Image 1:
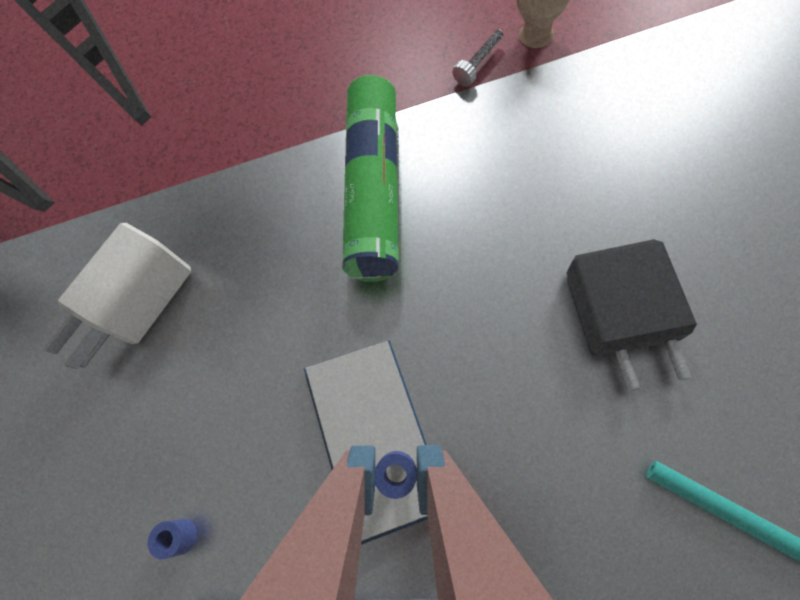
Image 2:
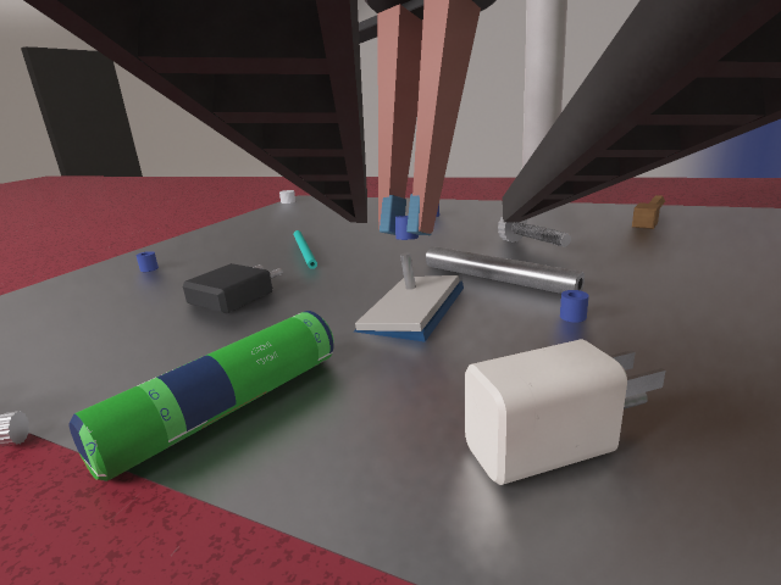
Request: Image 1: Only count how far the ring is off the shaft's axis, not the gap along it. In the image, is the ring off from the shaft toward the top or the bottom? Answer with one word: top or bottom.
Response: bottom

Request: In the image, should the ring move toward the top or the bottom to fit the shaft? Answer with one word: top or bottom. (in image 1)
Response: top

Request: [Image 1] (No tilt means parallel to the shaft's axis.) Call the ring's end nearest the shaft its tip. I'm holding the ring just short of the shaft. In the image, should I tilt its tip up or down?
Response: Down

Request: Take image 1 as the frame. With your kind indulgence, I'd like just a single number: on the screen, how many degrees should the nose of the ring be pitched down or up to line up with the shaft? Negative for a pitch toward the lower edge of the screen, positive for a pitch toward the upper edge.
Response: -10°

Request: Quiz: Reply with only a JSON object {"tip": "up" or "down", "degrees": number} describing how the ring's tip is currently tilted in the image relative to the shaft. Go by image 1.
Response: {"tip": "up", "degrees": 10}
